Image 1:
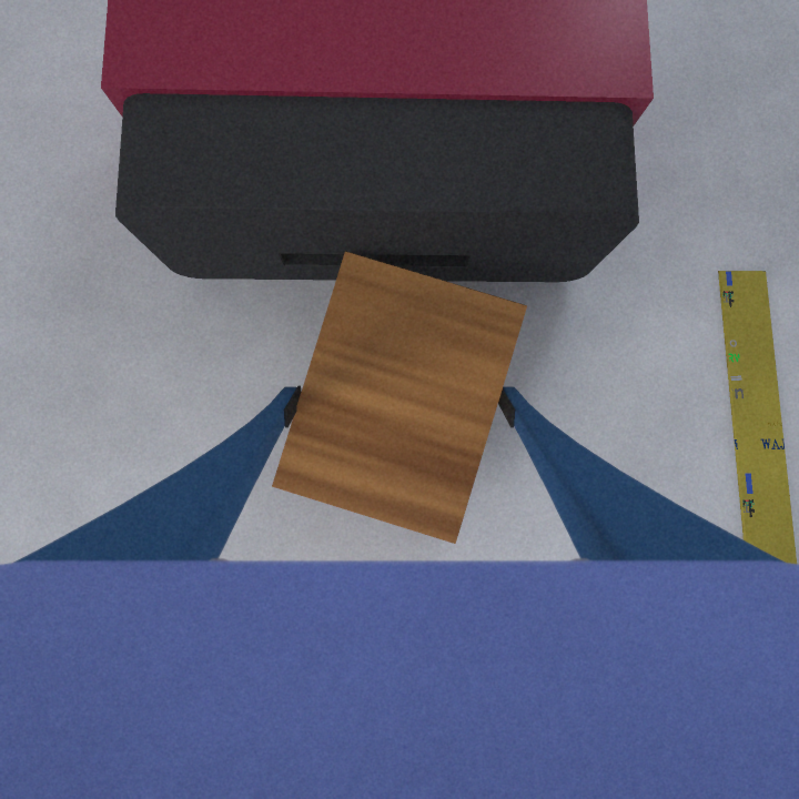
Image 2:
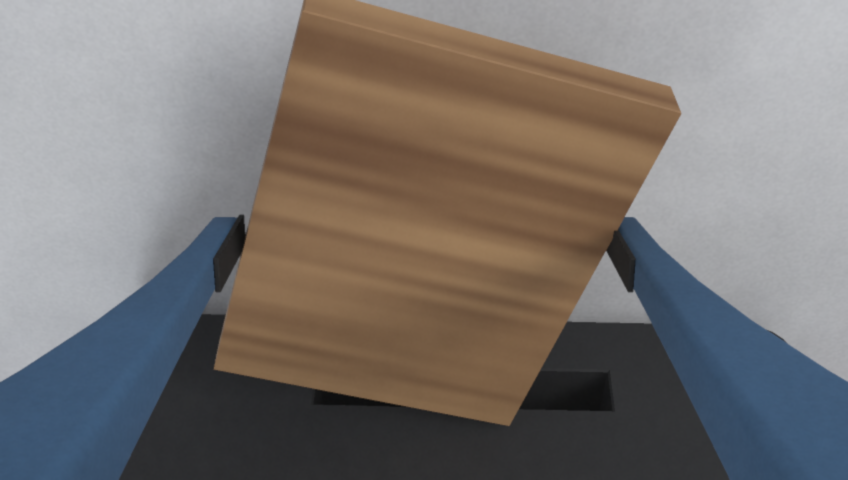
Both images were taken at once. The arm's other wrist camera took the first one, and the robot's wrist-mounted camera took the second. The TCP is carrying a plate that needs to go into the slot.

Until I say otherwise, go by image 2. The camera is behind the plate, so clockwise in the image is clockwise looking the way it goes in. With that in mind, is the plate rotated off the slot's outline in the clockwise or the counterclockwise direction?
It's rotated off in the counterclockwise direction.
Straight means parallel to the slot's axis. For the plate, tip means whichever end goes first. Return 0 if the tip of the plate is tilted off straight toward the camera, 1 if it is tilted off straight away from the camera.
0
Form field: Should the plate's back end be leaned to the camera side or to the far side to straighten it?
The back end should be leaned 6° to the camera side.
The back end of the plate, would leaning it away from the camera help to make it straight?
No
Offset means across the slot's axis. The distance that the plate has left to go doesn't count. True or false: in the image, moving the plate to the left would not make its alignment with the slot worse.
False
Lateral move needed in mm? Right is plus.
17.1 mm
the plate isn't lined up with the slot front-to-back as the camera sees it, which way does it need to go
back, away from the camera
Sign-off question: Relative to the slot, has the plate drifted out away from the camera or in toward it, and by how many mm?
In toward the camera, 5.1 mm
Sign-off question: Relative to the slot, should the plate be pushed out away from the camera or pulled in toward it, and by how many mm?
Out away from the camera, 5.1 mm
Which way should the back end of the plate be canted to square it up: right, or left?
It should be canted left.
